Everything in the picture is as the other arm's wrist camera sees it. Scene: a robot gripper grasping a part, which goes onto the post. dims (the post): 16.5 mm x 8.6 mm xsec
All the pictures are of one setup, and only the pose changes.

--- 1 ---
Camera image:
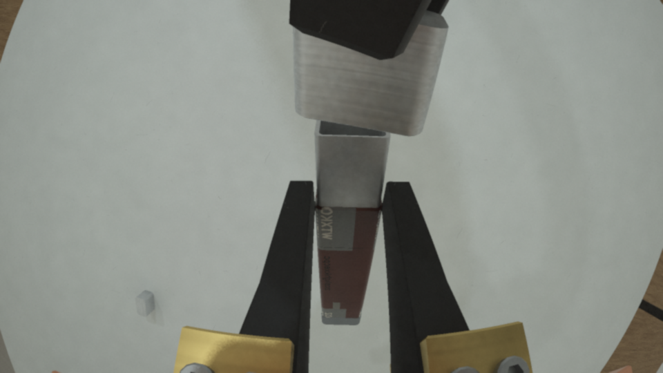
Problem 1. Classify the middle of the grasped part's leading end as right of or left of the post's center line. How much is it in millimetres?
right, 1.5 mm

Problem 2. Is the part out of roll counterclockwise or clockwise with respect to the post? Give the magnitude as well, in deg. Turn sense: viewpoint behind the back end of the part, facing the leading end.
clockwise, 11°
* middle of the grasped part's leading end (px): (361, 107)

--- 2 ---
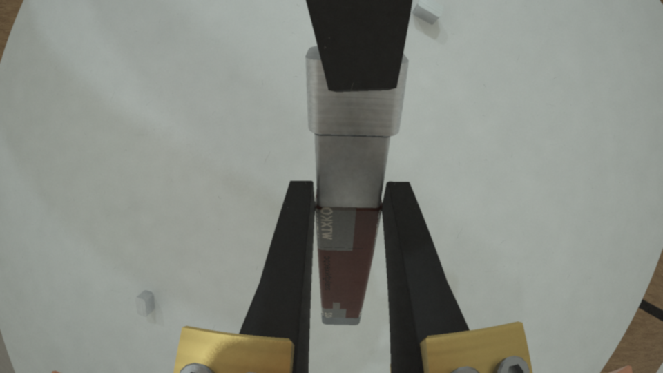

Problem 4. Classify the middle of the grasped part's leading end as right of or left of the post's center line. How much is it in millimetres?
right, 0.2 mm

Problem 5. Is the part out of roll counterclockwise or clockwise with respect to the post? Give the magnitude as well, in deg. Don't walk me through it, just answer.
0°

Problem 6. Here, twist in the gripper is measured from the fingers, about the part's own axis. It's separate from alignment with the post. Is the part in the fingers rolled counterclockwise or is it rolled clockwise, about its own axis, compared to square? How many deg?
clockwise, 1°
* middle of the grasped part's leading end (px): (353, 122)

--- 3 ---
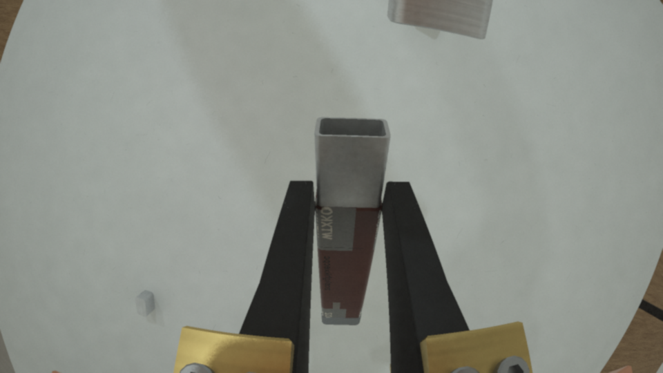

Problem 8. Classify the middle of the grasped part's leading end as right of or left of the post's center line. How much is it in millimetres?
right, 15.3 mm

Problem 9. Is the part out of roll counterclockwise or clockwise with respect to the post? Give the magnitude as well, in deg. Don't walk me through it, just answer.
clockwise, 4°
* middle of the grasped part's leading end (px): (435, 26)

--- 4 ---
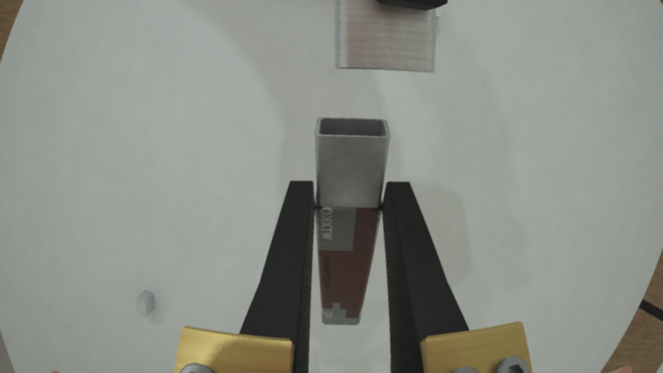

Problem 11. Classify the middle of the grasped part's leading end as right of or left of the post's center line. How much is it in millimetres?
right, 5.7 mm

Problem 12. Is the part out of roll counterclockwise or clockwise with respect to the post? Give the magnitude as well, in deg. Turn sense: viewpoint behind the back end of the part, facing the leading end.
0°
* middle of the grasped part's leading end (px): (383, 69)

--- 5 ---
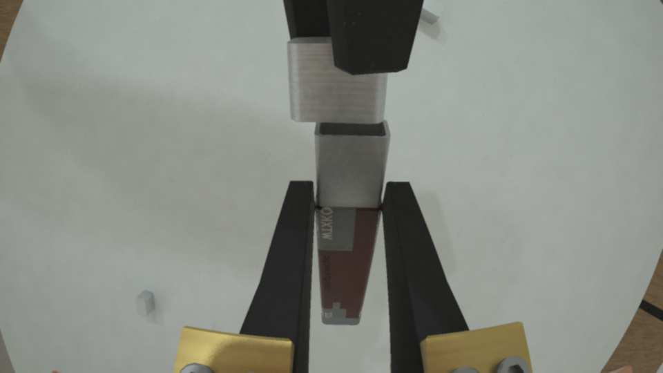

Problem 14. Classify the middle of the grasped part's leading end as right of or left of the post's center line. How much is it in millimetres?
left, 3.4 mm

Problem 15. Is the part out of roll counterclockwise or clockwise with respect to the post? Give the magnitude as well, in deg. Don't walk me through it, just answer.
0°

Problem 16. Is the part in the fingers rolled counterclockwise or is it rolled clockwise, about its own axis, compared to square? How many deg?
clockwise, 28°
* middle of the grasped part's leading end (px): (337, 113)

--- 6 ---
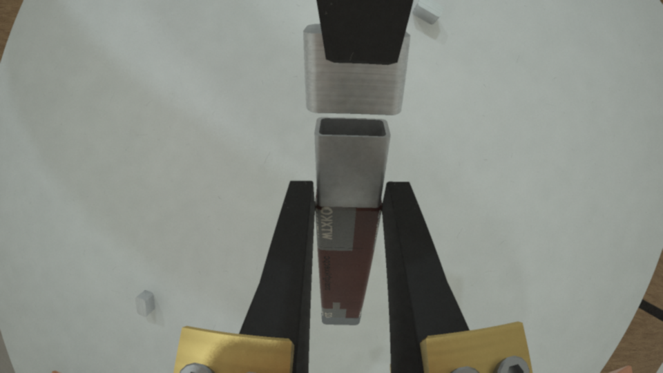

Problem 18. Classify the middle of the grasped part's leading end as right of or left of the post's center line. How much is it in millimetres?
0.0 mm

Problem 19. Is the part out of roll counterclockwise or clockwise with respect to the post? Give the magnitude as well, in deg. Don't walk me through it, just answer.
0°

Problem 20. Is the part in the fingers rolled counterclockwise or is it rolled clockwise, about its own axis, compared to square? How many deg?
0°
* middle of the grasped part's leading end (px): (353, 102)

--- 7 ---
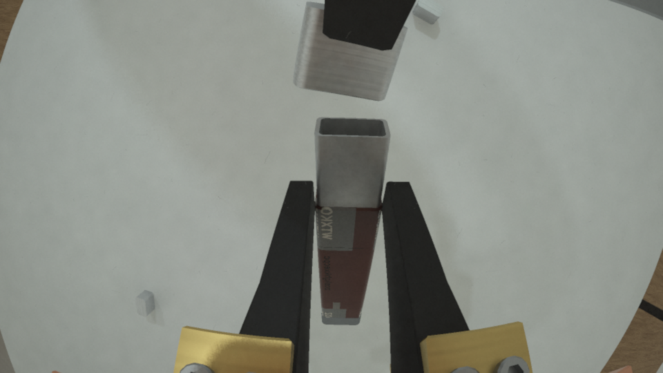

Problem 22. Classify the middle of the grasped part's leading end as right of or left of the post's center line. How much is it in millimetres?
left, 3.3 mm

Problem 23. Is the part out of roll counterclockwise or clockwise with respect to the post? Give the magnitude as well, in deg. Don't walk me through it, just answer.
counterclockwise, 7°
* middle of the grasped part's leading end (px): (338, 84)

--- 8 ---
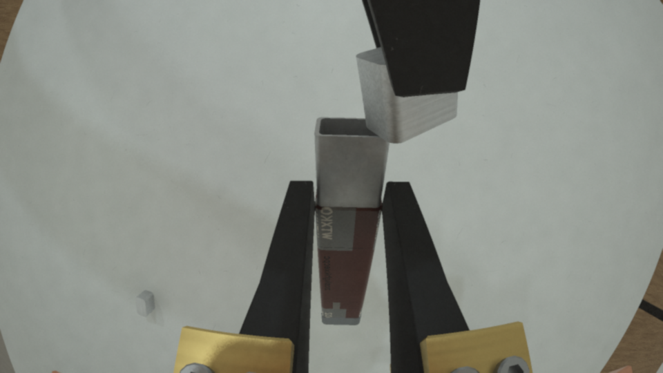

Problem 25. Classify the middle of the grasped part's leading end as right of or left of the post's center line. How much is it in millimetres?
right, 13.1 mm

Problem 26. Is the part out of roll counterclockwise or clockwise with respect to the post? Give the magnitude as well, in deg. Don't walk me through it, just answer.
counterclockwise, 30°

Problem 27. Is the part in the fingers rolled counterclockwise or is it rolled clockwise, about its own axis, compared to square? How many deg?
counterclockwise, 30°
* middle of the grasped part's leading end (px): (412, 119)
